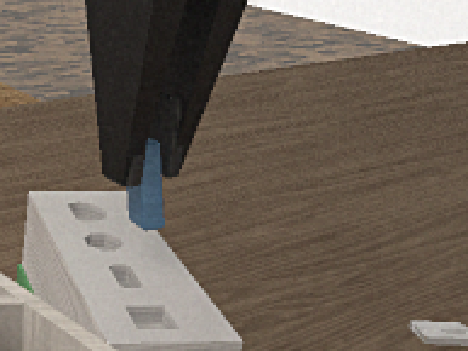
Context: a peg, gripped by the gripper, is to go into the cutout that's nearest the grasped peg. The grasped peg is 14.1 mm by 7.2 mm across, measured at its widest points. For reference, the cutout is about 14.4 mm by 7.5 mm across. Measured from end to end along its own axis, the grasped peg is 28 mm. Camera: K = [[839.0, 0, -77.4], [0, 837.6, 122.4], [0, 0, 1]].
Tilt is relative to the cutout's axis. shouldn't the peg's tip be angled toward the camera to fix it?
no
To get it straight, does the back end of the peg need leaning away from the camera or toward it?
Toward the camera
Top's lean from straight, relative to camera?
8° away from the camera.
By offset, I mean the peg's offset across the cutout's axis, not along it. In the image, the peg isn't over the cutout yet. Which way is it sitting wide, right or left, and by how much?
Right, 4.2 mm
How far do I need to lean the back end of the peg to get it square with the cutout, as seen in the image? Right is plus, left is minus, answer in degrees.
11°
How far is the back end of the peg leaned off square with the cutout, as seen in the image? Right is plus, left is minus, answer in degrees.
-11°
